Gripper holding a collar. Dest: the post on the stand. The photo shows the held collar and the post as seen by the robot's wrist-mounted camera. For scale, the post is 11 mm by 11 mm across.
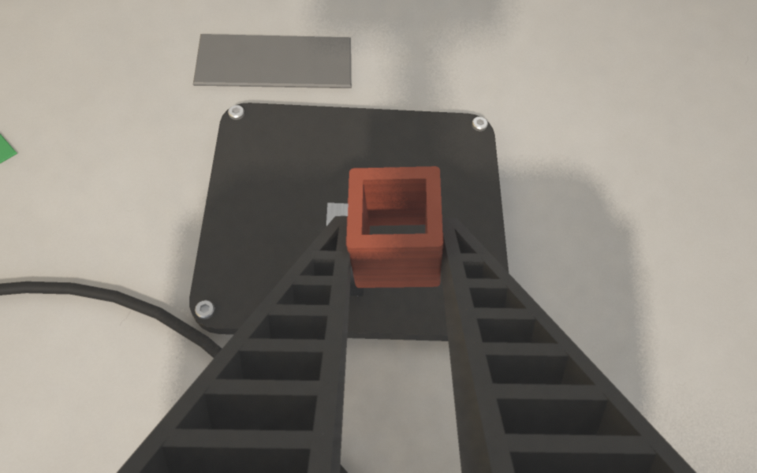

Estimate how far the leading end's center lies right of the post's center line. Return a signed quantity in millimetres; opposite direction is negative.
13

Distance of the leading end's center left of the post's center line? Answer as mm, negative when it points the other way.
-13

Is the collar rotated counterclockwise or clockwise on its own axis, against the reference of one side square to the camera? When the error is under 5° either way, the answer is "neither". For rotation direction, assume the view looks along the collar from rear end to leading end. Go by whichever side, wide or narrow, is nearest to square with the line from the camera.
neither

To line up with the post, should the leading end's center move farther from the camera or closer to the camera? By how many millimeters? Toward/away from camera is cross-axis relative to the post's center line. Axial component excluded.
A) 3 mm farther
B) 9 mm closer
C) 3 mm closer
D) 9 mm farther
D

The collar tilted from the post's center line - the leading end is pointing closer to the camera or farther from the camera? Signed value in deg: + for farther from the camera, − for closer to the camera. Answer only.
1

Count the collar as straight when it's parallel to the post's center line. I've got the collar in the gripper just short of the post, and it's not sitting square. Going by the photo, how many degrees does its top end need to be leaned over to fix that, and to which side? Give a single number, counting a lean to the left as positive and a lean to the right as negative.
-7°

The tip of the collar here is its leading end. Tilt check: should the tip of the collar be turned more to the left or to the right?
left

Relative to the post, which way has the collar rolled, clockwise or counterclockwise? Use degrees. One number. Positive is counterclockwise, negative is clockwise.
0

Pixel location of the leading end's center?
x=397, y=249

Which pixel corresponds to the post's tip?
x=347, y=221

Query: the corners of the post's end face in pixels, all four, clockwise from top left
x=327, y=202, x=369, y=204, x=368, y=240, x=325, y=239

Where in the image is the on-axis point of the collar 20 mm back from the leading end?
x=394, y=208

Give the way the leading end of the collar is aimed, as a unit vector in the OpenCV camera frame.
[0.06, 0.48, 0.88]

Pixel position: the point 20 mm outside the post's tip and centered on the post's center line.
x=349, y=178

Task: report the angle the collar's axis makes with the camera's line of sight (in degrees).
27°

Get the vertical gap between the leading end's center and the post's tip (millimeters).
4 mm

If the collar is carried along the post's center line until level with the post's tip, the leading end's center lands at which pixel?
x=396, y=257
